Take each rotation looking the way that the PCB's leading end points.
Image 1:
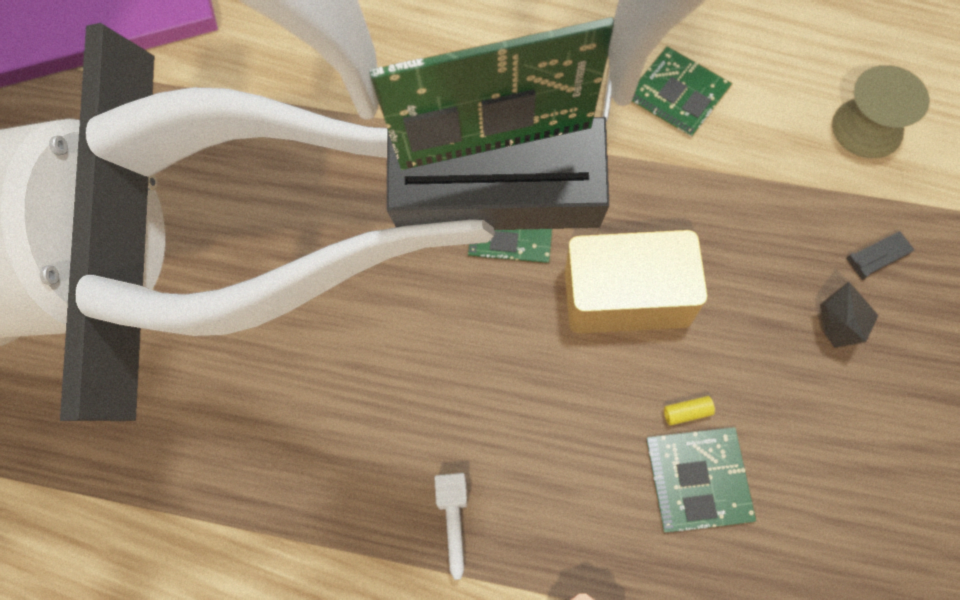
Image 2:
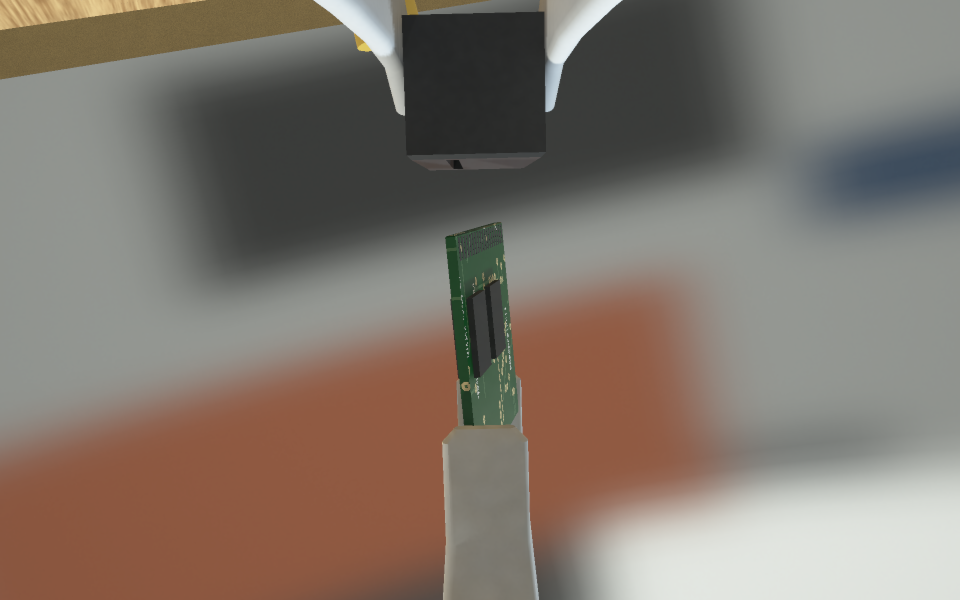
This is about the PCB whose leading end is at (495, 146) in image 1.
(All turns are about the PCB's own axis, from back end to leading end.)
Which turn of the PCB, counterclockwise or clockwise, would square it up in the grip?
clockwise
